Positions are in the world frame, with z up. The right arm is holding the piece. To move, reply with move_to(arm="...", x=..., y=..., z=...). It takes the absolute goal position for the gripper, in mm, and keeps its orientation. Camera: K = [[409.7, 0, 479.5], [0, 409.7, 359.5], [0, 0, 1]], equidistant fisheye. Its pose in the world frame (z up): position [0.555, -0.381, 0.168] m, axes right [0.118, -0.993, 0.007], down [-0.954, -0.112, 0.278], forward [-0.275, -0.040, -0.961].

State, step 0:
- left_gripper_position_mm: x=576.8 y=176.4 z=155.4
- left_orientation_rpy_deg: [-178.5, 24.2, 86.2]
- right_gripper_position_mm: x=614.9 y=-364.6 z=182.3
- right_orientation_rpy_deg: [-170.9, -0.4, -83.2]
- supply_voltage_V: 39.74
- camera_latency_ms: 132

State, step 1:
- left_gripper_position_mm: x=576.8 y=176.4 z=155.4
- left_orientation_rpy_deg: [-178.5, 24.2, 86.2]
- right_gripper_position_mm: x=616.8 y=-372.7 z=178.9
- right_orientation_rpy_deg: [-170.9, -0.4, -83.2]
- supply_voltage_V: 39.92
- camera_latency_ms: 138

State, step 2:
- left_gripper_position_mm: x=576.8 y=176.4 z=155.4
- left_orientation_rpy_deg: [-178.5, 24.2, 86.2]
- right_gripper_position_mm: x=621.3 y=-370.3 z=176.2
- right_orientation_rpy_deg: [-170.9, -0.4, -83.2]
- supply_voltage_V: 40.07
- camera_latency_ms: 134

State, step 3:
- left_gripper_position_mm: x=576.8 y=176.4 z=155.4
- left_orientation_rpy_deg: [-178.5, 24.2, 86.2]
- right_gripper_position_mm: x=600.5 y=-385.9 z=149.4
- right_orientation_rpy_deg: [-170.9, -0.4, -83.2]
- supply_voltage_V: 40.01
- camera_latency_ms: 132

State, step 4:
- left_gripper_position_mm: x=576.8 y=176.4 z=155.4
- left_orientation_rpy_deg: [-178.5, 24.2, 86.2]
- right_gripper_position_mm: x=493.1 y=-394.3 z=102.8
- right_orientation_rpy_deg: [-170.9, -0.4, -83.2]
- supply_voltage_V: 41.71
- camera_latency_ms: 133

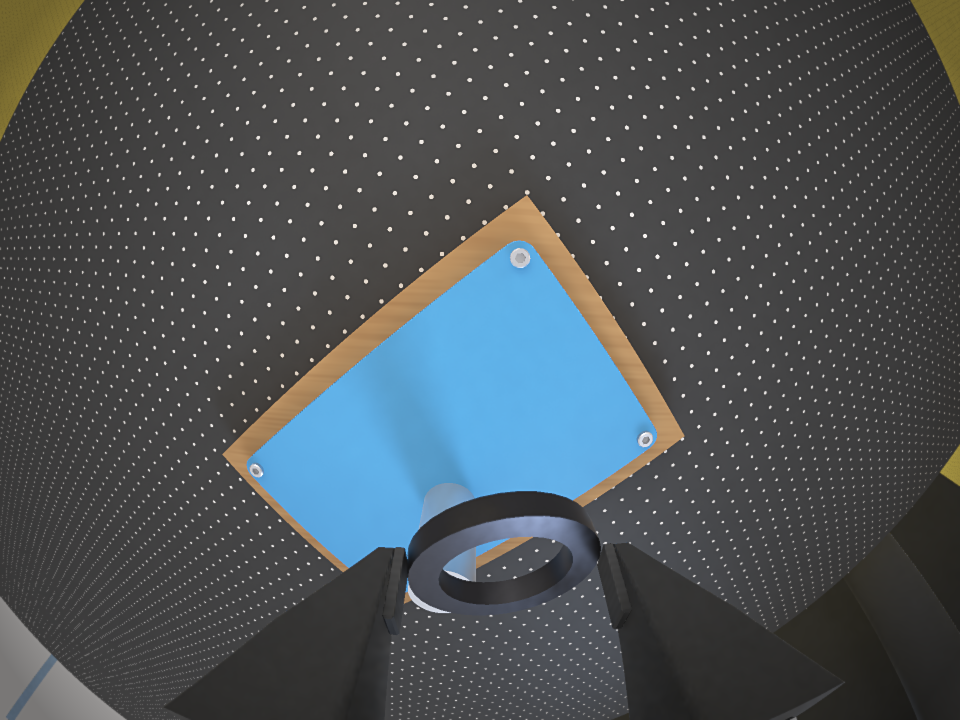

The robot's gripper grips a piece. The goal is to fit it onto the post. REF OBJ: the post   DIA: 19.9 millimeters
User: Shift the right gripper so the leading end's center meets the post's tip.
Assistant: move_to(arm="right", x=461.3, y=-382.1, z=89.3)
